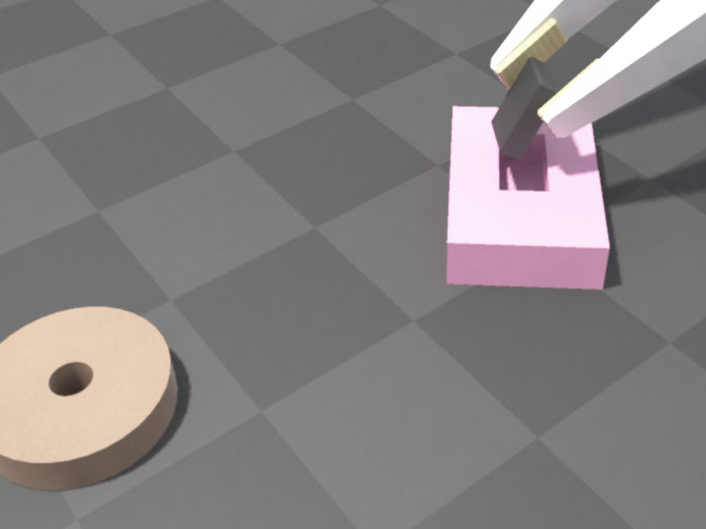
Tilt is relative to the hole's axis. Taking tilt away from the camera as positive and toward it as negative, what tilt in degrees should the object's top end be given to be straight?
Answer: -15°
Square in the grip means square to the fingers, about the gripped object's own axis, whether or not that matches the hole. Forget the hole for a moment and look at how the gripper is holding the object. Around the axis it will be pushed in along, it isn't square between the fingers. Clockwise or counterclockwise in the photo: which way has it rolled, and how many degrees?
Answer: clockwise, 29 degrees
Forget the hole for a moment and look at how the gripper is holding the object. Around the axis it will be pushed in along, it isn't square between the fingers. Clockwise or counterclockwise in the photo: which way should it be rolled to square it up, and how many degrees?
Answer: counterclockwise, 29 degrees
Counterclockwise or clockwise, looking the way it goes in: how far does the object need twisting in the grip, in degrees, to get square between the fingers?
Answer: counterclockwise, 29 degrees
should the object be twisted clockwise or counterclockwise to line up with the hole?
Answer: clockwise
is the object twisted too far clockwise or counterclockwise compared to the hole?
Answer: counterclockwise
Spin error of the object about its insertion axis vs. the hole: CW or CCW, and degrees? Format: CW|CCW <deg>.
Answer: CCW 4
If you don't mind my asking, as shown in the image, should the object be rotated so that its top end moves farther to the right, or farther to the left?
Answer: Its top end should move 25° farther to the left.
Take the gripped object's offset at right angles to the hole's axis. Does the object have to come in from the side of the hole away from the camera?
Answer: Yes
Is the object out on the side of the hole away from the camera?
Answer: Yes
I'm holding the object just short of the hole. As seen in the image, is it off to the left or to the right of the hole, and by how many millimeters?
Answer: To the left, 5.0 mm
